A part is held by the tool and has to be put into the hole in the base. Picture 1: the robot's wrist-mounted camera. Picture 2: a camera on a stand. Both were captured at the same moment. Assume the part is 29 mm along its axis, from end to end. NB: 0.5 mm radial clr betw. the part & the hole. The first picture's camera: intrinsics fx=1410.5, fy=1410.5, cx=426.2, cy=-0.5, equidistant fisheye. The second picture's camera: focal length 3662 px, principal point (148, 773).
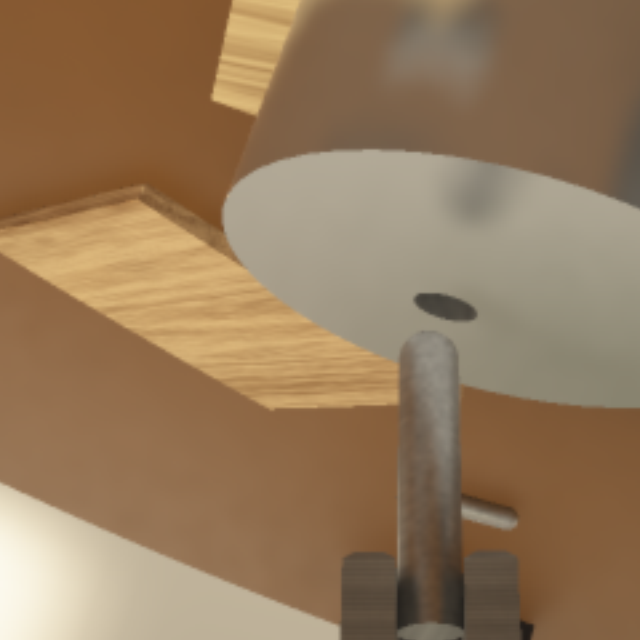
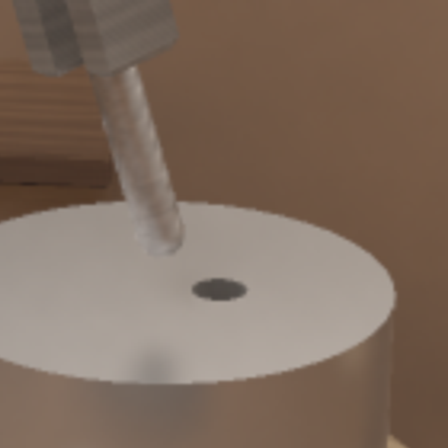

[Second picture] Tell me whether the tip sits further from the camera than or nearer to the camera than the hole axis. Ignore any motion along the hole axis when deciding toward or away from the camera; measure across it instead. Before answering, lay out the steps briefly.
The second picture: tip at (167, 255), hole at (219, 289)
The first picture: tip at (428, 334), hole at (445, 307)
Let g be the gap along the axis, d the offset away from the second picture's camera, and s the offset to the right in the second picture
s ≈ -6.1 mm
In the second picture it looks 3.7 mm out along the axis: 0.92 g + 0.38 d = 3.7
In the first picture it looks -0.8 mm across the axis (right is positive): 0.81 d - 0.59 s = -0.8
Solving: g = 6.3 mm, d = -5.4 mm
Answer: nearer
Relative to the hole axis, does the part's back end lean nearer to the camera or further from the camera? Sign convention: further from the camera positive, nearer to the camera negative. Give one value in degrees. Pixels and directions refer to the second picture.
5
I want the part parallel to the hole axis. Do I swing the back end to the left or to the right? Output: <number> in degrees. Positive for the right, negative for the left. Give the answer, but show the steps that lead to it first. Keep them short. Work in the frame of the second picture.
Tip at (167, 255)
20 mm back along its center line: (118, 89)
If it were straight, that would be at (169, 88)
The difference has a component of 51.3 px to the left
At about 8.94 px/mm, that's 51.3 / 8.94 = 5.7 mm
Its back end leans asin(5.7 / 20) = 17° that way, so its tip points to the right
Answer: 17
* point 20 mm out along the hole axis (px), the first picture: (392, 494)
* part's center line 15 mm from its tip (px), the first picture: (429, 482)
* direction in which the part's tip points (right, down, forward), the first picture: [0.00, -0.73, 0.69]
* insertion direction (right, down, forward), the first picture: [0.26, -0.80, 0.55]
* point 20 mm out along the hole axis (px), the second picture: (223, 125)
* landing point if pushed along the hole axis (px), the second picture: (166, 307)
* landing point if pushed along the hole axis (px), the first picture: (445, 274)
